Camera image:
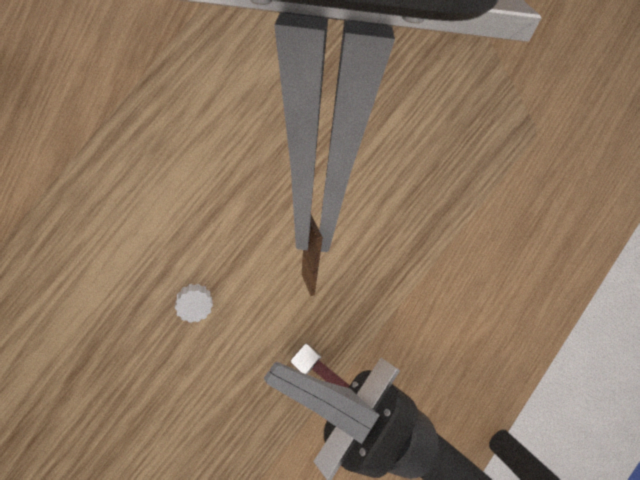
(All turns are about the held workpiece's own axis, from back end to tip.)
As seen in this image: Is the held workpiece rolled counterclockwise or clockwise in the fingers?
counterclockwise

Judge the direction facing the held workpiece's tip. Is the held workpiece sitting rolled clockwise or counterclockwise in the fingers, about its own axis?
clockwise

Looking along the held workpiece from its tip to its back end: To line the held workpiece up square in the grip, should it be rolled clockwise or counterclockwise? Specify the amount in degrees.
counterclockwise, 25°
